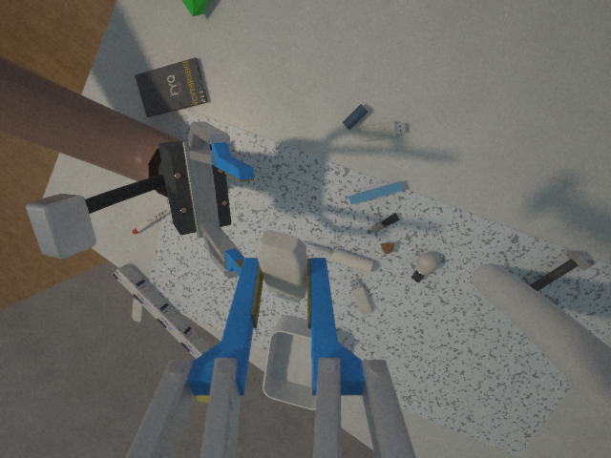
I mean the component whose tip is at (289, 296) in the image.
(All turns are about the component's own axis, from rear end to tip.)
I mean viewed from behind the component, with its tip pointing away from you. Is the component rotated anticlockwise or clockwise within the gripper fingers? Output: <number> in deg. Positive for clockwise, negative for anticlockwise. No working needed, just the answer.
17
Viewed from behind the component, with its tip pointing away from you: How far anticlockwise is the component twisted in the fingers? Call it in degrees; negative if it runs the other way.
-17
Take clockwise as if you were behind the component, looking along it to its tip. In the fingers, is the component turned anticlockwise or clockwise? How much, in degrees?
17 degrees clockwise
